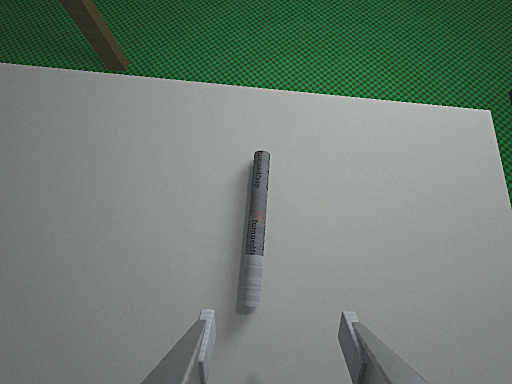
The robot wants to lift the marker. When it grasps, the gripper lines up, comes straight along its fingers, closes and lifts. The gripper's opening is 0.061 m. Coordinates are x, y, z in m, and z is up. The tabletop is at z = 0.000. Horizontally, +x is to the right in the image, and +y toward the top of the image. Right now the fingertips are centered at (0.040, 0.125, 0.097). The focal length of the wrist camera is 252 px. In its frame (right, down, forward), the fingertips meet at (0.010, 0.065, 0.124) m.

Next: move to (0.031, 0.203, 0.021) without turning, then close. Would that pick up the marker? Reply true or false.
false

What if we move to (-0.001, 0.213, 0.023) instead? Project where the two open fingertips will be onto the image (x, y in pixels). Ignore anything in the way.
(187, 198) and (256, 199)

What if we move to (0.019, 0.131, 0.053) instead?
(194, 301) and (286, 302)

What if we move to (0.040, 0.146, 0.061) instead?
(225, 277) and (318, 279)

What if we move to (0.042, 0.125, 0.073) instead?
(226, 316) and (331, 317)

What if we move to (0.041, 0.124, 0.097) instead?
(218, 324) and (342, 326)

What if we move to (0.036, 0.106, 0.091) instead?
(207, 363) and (331, 365)

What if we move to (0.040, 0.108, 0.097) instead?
(213, 362) and (343, 364)

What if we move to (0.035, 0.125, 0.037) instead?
(222, 309) and (306, 310)
